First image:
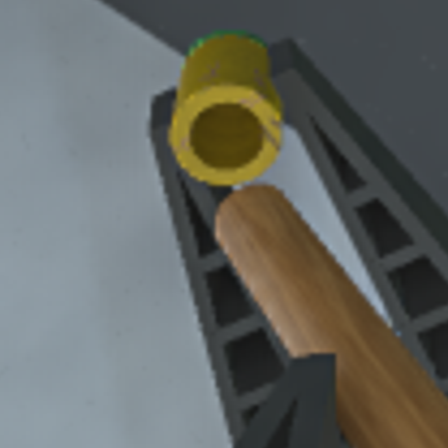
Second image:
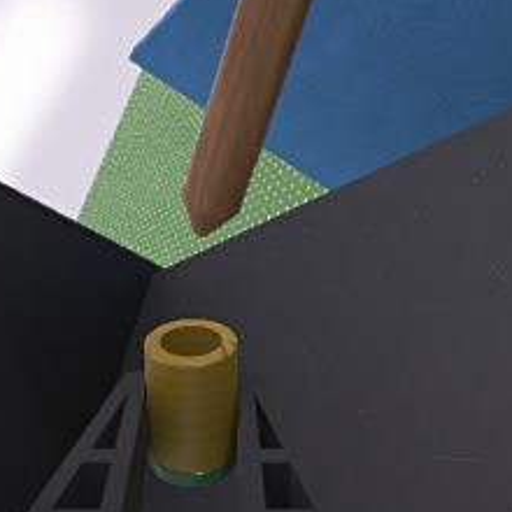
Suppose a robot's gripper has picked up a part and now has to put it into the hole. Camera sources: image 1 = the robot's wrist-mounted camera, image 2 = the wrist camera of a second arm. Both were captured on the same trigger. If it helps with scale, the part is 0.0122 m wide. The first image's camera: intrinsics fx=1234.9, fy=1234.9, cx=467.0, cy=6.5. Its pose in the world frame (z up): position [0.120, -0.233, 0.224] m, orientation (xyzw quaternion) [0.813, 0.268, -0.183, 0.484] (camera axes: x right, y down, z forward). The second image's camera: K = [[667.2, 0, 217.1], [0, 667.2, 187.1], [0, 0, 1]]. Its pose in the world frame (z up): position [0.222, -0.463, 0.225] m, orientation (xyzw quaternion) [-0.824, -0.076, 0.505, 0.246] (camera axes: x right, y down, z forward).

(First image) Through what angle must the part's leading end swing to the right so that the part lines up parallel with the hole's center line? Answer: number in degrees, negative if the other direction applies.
+19
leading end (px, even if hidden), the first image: x=238, y=199
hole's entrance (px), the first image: x=227, y=136
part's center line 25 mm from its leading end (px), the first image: x=292, y=273
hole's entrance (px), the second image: x=190, y=340
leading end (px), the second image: x=200, y=233
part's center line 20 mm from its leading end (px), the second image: x=229, y=143
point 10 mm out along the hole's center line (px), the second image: x=189, y=297
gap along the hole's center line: 24.4 mm
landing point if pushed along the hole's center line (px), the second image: x=202, y=342
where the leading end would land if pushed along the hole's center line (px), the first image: x=241, y=134
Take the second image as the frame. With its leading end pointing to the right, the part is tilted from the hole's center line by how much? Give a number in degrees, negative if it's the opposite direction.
-17
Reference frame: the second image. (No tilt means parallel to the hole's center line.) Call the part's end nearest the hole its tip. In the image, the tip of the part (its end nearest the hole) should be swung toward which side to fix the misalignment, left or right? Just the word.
right
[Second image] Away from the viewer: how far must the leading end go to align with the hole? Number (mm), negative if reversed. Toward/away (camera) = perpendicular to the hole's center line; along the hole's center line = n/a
+0.8
